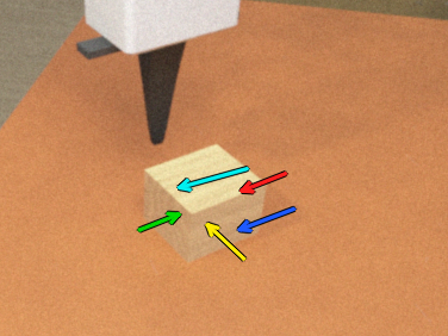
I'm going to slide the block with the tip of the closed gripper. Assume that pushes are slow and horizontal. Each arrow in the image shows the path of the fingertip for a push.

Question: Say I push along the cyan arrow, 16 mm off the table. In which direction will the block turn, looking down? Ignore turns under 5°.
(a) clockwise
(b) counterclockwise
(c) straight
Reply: b
